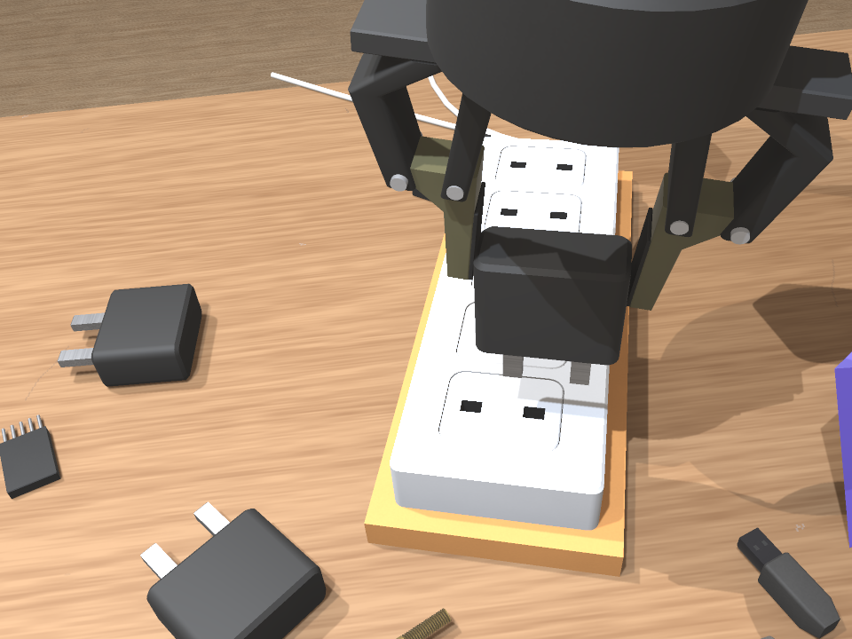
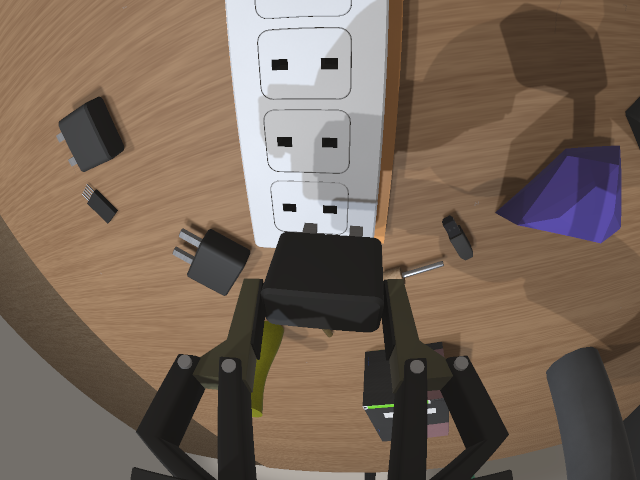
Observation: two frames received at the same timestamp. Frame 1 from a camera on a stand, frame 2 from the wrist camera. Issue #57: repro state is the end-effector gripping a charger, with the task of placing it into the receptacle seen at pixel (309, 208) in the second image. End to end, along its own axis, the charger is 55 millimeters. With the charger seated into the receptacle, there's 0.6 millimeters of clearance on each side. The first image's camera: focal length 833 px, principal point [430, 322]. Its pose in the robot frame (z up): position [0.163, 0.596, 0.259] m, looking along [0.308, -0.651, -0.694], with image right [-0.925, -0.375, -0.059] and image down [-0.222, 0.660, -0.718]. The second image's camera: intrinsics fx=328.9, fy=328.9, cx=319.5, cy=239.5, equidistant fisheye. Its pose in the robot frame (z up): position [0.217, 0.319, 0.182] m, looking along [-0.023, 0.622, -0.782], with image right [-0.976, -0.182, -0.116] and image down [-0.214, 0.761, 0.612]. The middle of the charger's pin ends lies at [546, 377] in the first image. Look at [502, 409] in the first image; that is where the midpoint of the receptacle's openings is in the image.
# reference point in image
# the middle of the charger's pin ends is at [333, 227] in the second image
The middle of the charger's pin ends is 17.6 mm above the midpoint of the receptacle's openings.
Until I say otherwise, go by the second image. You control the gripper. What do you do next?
Move the charger 13.9 mm to the left and 3.7 mm further from the camera. Then push it straight in.
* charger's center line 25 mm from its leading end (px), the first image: [549, 323]
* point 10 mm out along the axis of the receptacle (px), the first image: [502, 390]
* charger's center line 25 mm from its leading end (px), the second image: [328, 261]
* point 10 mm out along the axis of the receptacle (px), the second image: [306, 219]
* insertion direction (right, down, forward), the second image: [0.12, -0.61, 0.78]
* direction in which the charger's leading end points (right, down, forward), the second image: [0.12, -0.61, 0.78]
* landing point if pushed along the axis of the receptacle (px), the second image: [336, 208]
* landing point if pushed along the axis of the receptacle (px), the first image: [544, 411]
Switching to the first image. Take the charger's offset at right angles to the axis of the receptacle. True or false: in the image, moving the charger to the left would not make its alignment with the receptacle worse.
True
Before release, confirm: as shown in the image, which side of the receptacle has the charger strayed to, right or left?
Right
